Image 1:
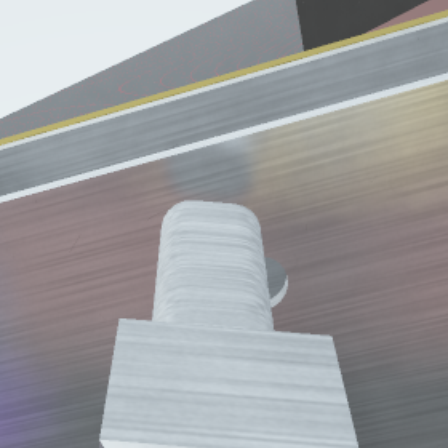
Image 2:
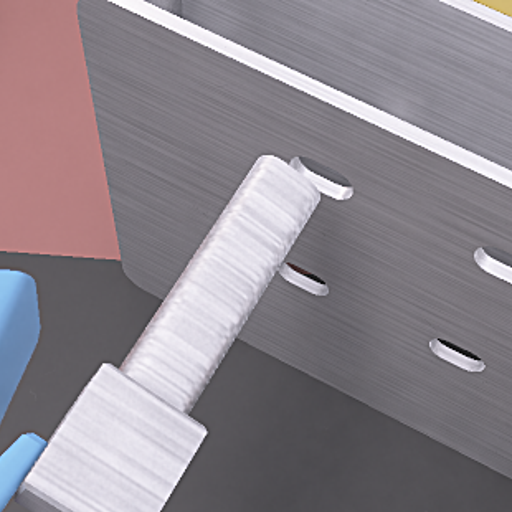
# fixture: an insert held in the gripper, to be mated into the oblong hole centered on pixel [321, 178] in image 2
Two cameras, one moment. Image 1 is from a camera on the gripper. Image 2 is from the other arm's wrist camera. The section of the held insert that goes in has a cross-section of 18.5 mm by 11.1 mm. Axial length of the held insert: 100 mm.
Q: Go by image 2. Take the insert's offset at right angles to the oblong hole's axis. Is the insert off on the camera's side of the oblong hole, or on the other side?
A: the camera's side
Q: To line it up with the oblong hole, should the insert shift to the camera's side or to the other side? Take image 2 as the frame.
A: the other side
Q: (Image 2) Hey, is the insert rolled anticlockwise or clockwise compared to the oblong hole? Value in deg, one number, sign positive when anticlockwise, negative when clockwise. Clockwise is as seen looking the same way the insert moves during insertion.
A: -19.4
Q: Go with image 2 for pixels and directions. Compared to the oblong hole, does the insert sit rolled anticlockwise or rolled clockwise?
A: clockwise
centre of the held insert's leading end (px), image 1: [210, 232]
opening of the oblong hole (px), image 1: [242, 288]
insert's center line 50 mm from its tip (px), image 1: [212, 350]
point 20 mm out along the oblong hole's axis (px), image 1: [244, 328]
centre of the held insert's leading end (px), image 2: [288, 180]
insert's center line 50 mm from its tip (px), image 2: [188, 337]
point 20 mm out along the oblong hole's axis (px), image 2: [287, 231]
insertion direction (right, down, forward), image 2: [0.47, -0.80, 0.36]
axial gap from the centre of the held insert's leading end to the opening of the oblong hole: 18.4 mm
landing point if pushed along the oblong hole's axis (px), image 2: [322, 128]
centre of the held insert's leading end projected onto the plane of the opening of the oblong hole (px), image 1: [210, 199]
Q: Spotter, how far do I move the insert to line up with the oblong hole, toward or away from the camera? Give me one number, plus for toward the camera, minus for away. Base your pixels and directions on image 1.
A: -19.0 mm
